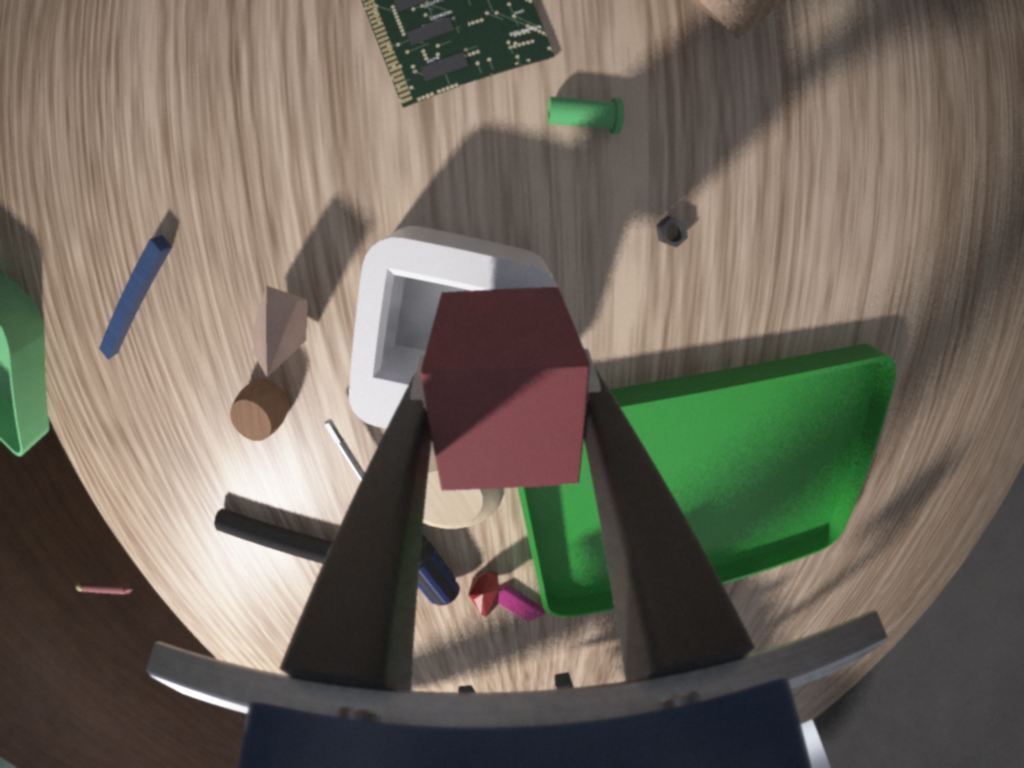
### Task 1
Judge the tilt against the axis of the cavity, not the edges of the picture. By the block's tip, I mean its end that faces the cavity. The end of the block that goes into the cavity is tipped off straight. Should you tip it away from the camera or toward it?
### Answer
away
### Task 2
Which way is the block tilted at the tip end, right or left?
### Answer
Left
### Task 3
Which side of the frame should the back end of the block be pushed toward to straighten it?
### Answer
Left
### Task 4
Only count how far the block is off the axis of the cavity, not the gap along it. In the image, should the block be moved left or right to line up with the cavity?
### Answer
Left
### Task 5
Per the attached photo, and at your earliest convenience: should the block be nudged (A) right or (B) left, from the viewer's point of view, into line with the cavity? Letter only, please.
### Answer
B
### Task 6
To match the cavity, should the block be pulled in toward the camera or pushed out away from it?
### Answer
Pushed out
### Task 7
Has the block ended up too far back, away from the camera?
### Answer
No
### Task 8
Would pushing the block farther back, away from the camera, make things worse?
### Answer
No
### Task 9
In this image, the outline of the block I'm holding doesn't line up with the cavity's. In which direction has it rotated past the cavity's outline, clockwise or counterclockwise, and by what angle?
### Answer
Counterclockwise, 15.8°.
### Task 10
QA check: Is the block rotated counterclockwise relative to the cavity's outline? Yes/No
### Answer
Yes
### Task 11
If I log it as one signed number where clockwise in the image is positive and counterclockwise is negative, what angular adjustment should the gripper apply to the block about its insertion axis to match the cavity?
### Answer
15.8°
